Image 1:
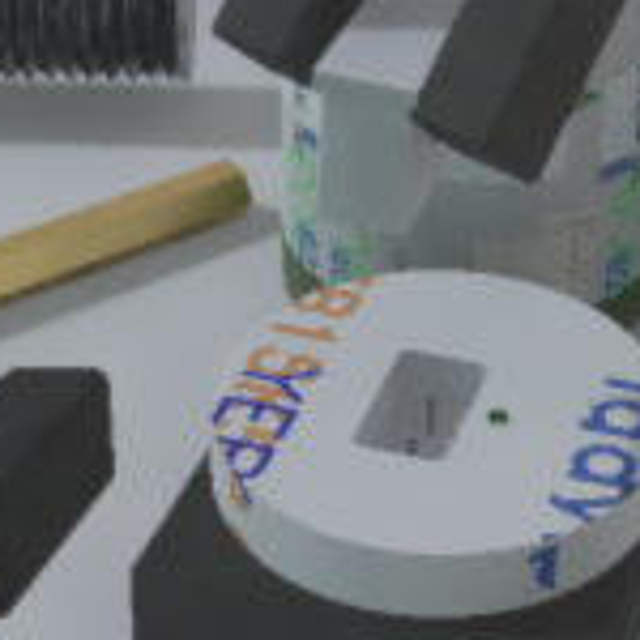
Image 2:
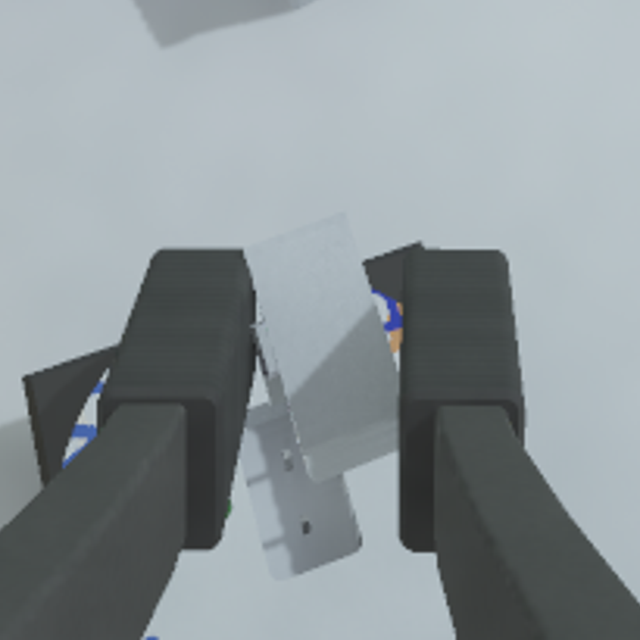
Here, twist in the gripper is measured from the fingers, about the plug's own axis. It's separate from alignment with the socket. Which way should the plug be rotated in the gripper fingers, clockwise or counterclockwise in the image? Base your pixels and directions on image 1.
Clockwise
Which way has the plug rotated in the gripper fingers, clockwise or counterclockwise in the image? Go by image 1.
Counterclockwise
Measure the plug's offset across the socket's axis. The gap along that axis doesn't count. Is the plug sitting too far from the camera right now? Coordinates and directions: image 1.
Yes
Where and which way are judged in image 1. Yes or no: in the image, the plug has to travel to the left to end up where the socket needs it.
No
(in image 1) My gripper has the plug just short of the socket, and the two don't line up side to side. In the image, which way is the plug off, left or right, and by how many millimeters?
Left, 4.2 mm
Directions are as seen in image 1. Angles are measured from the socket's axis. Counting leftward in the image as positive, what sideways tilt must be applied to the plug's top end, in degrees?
2°
